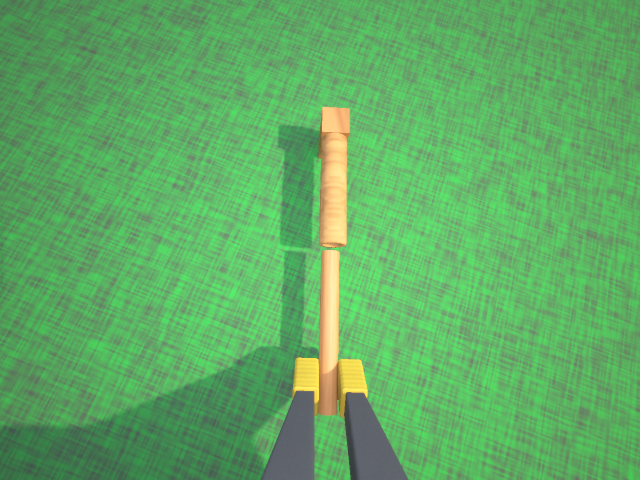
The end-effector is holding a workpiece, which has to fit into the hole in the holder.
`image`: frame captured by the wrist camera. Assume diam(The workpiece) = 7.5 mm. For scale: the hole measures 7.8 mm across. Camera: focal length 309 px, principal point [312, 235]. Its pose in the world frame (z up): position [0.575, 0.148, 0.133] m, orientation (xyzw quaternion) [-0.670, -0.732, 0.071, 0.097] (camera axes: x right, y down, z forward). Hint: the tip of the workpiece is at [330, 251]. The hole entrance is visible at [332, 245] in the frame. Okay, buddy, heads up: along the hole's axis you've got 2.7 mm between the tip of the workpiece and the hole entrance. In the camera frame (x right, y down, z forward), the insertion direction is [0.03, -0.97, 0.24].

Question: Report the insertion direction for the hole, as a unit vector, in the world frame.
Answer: [-1.00, -0.05, 0.00]
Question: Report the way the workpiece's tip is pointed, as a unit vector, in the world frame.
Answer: [-1.00, -0.05, 0.00]
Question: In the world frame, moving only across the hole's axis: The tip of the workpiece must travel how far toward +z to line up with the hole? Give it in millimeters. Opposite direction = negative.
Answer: 0.9
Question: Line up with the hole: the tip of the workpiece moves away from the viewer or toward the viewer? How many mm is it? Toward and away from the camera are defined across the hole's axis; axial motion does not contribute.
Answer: Toward, 0.8 mm
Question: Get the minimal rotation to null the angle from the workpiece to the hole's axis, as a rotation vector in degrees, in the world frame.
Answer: [0, 0, 0]
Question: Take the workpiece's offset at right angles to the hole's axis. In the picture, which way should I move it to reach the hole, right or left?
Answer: right
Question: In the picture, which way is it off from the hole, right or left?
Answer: left
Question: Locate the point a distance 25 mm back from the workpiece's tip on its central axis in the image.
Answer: [329, 313]
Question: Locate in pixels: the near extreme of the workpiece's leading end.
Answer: [330, 250]
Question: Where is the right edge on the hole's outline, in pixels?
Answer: [341, 245]
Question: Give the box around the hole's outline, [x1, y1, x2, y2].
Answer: [323, 243, 341, 247]
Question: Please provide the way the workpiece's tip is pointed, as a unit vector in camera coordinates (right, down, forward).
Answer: [0.03, -0.97, 0.24]
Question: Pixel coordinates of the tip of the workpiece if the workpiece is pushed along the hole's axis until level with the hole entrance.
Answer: [330, 245]
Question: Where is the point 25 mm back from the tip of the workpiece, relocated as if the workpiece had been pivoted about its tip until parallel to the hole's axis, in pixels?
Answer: [329, 313]
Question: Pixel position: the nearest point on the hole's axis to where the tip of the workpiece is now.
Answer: [332, 251]
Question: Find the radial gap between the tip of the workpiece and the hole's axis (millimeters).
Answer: 1.2 mm
